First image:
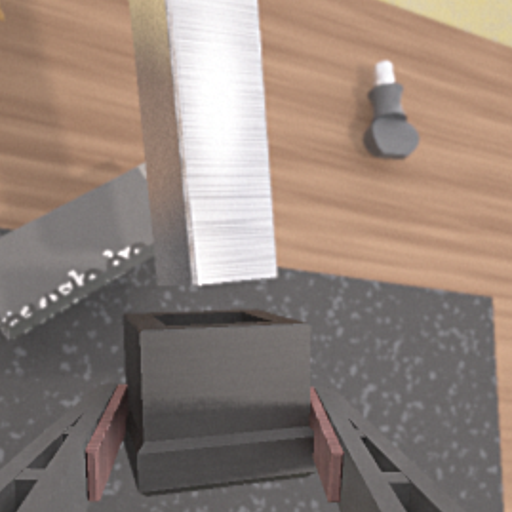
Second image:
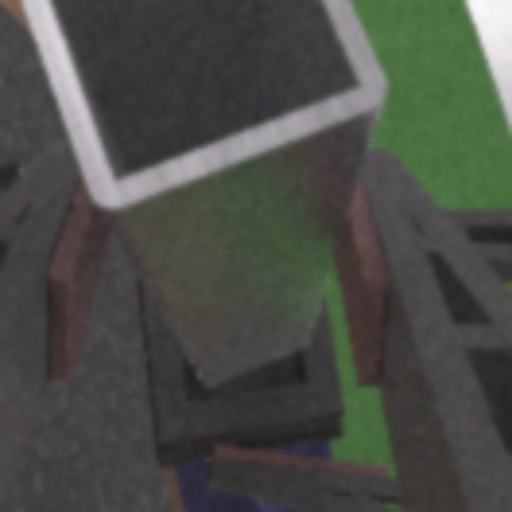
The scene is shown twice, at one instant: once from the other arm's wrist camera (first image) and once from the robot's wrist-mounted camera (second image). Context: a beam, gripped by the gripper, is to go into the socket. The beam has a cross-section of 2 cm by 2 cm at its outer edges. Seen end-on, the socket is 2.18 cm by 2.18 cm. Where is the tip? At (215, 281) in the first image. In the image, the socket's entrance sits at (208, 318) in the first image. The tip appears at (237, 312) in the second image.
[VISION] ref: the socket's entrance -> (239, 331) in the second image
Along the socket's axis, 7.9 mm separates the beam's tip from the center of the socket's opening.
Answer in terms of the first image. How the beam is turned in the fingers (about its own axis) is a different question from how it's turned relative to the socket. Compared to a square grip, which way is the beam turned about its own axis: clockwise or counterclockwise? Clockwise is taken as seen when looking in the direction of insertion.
Counterclockwise

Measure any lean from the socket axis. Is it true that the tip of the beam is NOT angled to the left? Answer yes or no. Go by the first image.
yes

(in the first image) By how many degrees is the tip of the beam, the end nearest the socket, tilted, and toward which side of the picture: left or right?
4° to the right

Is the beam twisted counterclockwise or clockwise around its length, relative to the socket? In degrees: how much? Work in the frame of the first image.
13° counterclockwise

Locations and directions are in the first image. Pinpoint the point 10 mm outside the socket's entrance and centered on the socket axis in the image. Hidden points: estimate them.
(207, 271)

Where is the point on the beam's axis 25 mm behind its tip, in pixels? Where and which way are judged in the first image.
(205, 162)

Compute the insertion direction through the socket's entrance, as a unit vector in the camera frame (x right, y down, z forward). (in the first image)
[0.01, 0.99, 0.16]

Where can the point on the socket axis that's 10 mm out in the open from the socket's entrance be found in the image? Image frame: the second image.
(239, 320)

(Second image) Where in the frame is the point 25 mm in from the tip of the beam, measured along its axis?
(234, 290)

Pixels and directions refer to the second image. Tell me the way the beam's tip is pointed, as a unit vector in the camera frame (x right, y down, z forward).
[-0.01, 0.35, 0.94]

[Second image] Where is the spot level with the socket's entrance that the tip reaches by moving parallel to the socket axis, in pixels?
(237, 321)

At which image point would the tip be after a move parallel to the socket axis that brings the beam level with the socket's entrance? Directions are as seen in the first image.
(216, 317)

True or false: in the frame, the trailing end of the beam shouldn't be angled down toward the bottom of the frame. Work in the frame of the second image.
True

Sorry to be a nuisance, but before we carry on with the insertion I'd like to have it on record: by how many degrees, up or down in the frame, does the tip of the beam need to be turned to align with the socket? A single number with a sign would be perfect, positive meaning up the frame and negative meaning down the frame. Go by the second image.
-4°

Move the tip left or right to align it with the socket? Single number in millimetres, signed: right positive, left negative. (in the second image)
+0.4
